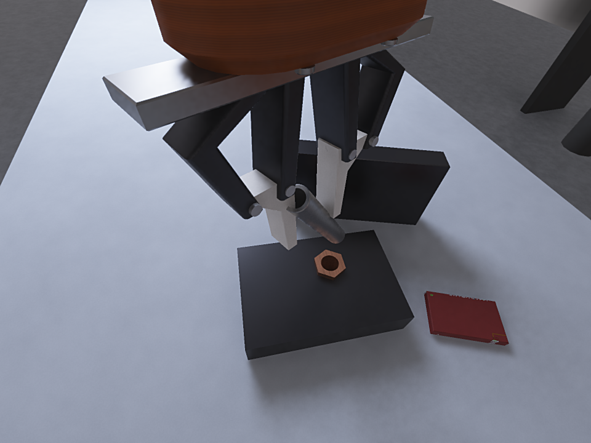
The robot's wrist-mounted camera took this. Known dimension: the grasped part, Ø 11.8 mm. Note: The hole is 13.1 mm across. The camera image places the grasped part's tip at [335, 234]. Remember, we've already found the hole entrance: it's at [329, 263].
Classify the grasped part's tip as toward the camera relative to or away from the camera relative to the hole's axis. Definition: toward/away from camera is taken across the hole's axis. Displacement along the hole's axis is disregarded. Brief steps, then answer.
Tip at [335, 234], hole at [329, 263]
Gap along the axis ≈ 29.3 mm
Pushed straight in, it lands at [329, 258]
Its miss has a component of 4.4 px away from the camera
Scale that way ≈ 1.16 px/mm
Offset = 4.4 / 1.16 = 3.8 mm
=> away
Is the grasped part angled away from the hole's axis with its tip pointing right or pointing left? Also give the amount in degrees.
right, 13°
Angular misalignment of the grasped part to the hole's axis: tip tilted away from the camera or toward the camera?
away
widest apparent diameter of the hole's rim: 18 px
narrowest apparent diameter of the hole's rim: 15 px
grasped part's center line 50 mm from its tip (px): [316, 216]
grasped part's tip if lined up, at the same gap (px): [336, 239]
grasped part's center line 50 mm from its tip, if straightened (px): [351, 177]
